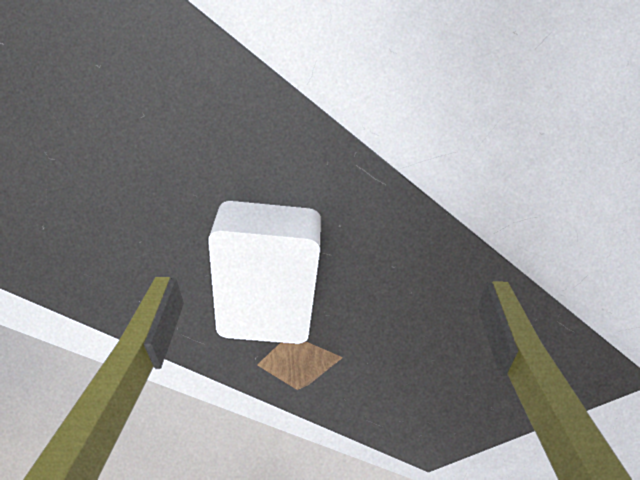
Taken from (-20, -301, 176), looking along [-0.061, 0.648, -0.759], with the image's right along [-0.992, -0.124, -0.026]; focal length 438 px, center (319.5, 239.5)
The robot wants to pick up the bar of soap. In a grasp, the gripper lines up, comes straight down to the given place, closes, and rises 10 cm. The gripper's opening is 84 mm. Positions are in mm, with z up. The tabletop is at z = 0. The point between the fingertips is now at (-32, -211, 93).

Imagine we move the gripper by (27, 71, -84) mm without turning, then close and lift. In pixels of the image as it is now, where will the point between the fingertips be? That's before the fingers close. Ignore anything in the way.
(261, 259)

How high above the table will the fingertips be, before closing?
9 mm

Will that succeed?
Yes

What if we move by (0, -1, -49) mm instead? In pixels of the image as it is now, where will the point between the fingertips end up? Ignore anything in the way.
(331, 189)

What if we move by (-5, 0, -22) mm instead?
(345, 242)

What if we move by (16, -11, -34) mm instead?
(284, 185)

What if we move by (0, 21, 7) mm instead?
(320, 356)
